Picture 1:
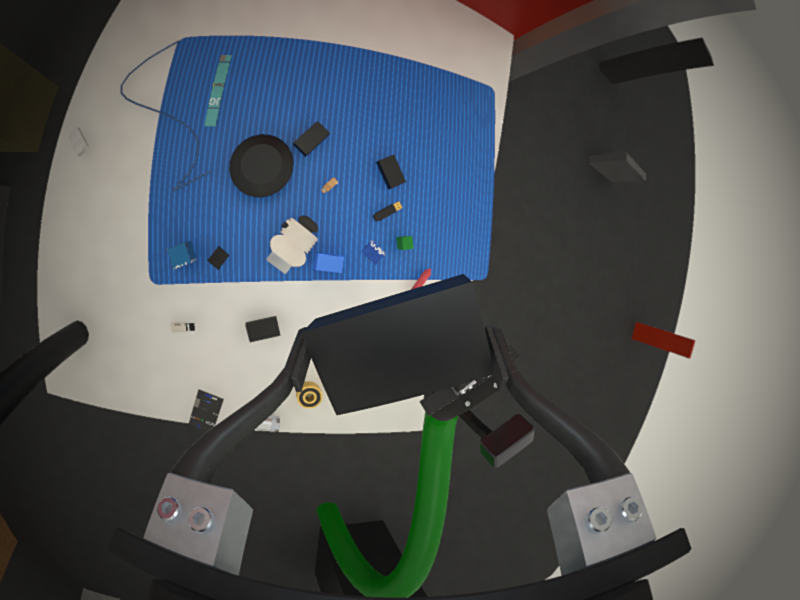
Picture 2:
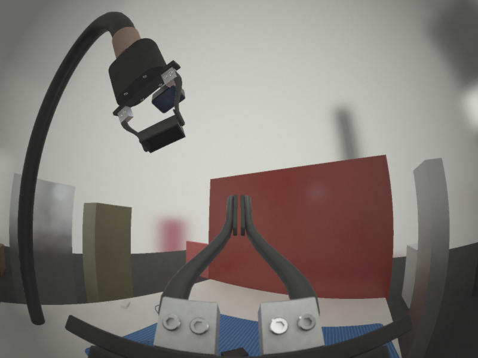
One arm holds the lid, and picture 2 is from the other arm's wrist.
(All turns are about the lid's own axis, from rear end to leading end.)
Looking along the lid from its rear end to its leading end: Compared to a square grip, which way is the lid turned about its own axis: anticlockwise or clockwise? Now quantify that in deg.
anticlockwise, 17°
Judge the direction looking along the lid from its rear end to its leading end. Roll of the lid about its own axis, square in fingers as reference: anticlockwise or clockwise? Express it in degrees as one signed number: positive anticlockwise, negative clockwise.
17
